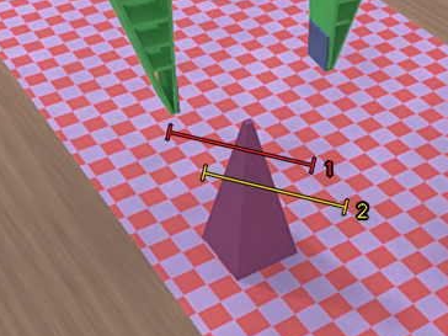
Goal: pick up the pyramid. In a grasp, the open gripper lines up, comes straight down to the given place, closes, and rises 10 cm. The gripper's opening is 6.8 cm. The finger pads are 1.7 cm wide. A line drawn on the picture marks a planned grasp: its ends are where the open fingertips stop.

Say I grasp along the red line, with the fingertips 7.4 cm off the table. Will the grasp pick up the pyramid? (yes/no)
no
